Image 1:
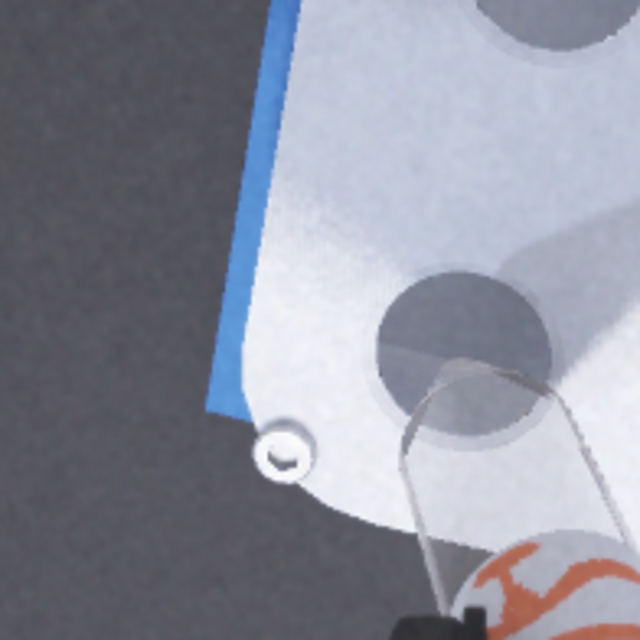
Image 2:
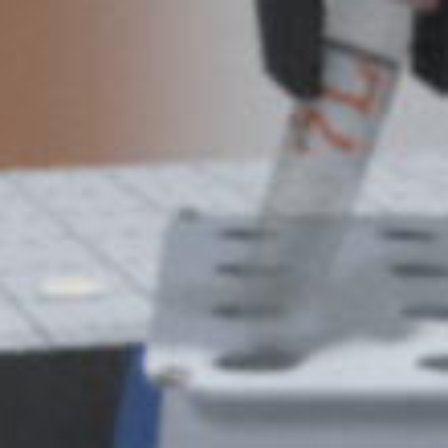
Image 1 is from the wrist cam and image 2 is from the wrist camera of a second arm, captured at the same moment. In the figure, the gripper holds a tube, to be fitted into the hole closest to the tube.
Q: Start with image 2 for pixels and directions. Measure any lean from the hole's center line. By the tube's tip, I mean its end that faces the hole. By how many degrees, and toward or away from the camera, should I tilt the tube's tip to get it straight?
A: 3 degrees, toward the camera.

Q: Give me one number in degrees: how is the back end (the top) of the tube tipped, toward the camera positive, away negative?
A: +3°

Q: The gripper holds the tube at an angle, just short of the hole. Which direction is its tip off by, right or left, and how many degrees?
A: Left, 18 degrees

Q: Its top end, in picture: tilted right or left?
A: right

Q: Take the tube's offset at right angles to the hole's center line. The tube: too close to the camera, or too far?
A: Too close

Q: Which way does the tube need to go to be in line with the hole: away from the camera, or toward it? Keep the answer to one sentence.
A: It needs to go away from the camera.
